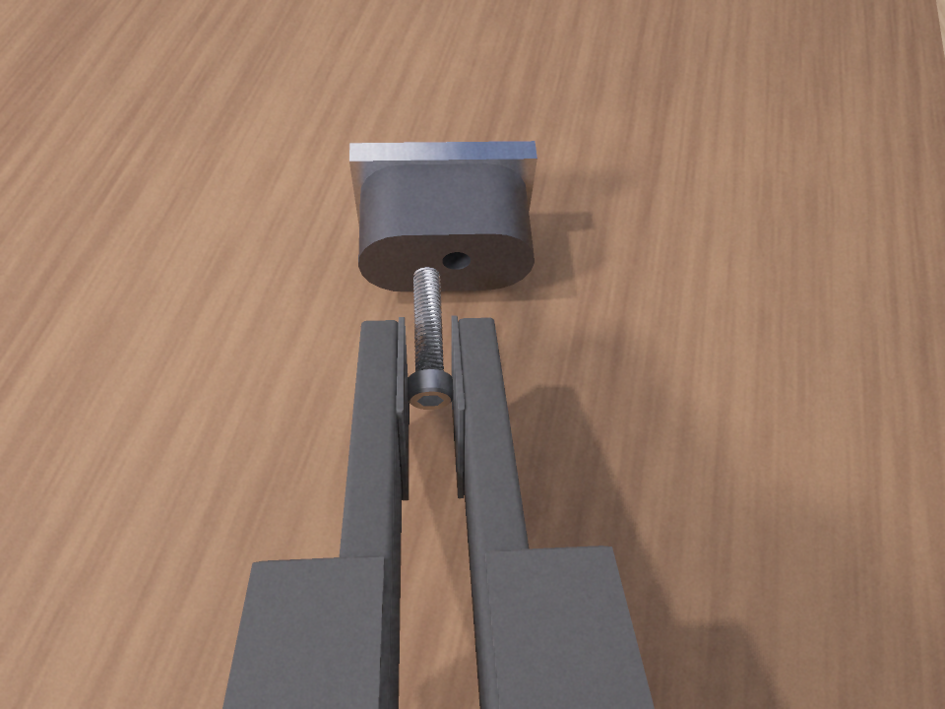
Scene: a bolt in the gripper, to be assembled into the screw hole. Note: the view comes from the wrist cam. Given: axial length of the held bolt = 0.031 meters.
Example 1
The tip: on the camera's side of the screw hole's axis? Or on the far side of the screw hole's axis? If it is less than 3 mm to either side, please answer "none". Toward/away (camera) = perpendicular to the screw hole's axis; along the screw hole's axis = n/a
camera's side
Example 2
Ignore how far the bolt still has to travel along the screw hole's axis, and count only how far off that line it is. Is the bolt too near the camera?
Yes
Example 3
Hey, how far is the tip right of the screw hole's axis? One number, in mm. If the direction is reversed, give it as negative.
-6.8
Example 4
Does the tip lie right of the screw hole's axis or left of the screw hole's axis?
left
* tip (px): (426, 274)
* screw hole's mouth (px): (456, 260)
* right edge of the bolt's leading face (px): (440, 274)
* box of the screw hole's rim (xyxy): [442, 252, 470, 269]
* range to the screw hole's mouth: 17.2 cm
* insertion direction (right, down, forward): [-0.05, -0.86, 0.50]
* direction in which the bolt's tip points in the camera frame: [-0.05, -0.86, 0.50]
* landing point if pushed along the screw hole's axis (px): (426, 246)
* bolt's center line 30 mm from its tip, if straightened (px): (430, 396)
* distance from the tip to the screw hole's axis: 8.8 mm
